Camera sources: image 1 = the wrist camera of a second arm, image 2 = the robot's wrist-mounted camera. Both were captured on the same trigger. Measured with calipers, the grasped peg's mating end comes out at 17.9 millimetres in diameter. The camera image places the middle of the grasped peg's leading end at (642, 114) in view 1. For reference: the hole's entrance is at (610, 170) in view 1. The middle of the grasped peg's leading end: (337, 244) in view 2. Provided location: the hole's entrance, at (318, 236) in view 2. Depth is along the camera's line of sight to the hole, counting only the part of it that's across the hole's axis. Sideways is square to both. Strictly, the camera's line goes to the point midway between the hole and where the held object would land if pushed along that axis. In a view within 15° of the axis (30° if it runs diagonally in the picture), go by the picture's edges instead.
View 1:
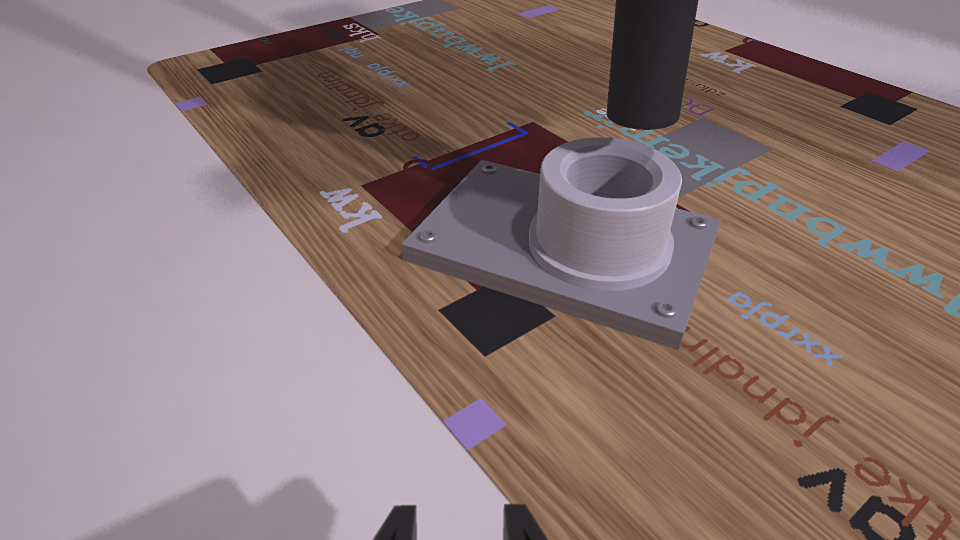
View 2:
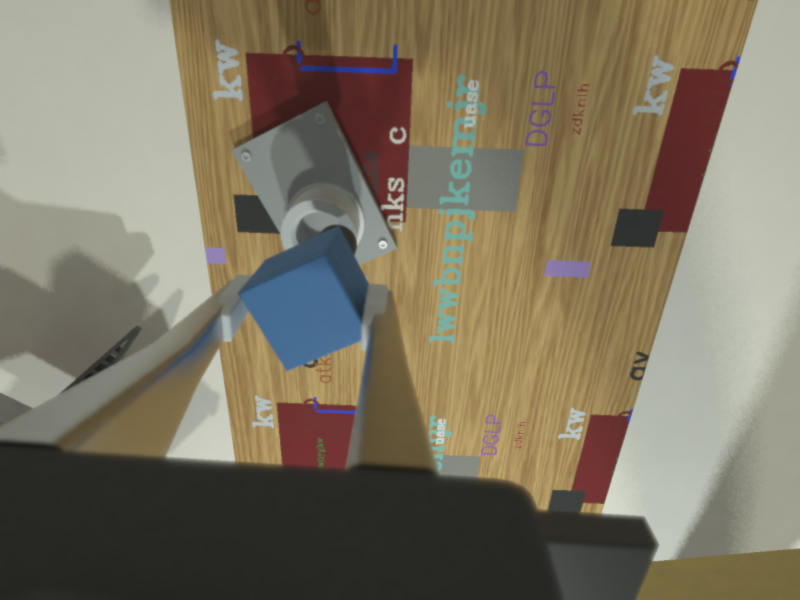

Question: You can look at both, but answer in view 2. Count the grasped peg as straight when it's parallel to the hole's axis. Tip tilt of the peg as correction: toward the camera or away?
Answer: As correction, the tip should be tilted 3° toward the camera.

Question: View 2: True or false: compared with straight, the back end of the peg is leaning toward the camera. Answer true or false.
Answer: true

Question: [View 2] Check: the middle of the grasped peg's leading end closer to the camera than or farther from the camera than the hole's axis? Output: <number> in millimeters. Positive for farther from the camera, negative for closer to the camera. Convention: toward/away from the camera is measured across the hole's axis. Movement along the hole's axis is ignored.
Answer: -4.9

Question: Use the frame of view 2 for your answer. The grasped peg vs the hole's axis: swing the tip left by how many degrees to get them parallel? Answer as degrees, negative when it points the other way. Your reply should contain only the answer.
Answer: +2

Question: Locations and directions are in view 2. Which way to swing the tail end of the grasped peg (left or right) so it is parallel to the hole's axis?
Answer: Right
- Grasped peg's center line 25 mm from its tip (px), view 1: (655, 10)
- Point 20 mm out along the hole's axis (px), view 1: (622, 96)
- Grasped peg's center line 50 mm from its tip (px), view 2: (318, 284)
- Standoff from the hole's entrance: 12.0 mm
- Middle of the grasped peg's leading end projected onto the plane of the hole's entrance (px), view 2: (340, 235)
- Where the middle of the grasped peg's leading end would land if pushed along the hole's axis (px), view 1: (634, 156)

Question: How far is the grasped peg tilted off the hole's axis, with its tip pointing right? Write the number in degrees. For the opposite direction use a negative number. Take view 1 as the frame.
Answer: +3
